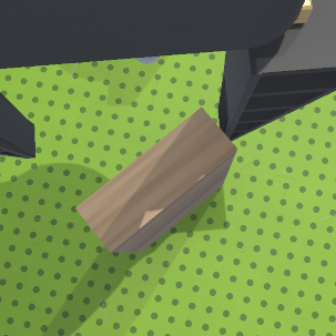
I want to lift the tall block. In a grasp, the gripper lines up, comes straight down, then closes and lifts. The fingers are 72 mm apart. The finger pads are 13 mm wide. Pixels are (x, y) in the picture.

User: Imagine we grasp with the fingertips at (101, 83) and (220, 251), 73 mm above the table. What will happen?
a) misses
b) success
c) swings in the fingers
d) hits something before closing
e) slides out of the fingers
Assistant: b
